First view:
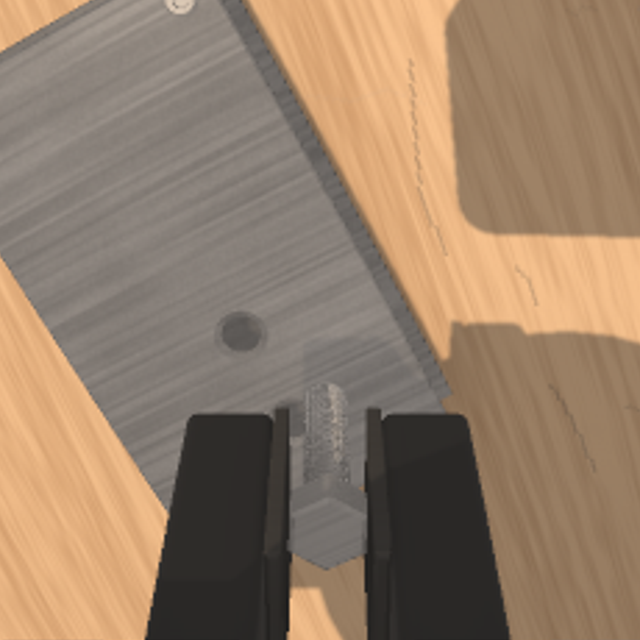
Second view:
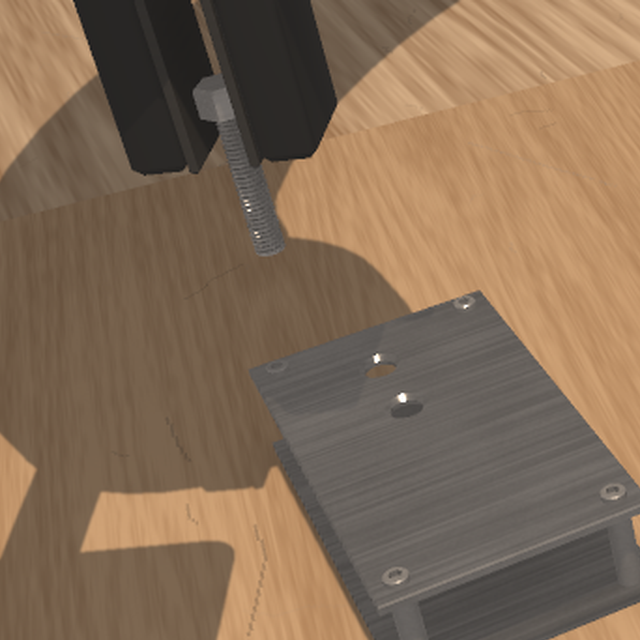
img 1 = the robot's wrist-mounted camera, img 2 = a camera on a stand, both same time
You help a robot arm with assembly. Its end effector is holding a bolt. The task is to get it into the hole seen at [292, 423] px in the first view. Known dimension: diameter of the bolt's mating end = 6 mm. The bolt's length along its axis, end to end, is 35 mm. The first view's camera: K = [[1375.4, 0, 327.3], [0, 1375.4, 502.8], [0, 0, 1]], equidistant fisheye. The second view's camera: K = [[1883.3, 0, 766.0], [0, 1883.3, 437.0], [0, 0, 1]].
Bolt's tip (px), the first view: [325, 399]
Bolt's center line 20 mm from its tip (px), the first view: [326, 473]
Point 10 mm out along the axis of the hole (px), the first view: [291, 449]
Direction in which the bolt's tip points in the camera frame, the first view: [-0.01, -0.54, 0.84]
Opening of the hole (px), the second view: [379, 365]
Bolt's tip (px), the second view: [270, 249]
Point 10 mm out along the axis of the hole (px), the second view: [368, 326]
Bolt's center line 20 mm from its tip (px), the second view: [242, 154]
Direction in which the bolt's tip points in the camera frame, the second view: [0.13, 0.83, 0.54]
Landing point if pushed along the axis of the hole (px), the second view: [328, 437]
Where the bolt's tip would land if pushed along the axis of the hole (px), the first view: [326, 285]
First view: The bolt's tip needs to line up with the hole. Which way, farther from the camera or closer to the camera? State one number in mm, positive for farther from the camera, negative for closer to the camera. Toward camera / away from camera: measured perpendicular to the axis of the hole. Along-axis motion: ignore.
+26
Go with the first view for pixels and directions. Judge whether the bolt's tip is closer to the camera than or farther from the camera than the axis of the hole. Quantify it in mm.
26 mm closer
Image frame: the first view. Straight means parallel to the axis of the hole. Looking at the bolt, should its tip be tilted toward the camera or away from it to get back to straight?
away
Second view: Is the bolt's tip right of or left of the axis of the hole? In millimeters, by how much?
14 mm left
